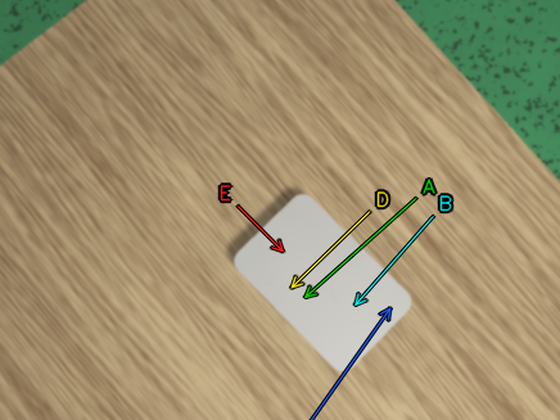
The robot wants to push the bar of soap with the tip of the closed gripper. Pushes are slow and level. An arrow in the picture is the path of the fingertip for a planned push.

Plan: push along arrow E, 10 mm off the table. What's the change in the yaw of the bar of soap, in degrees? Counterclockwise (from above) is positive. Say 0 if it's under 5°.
0
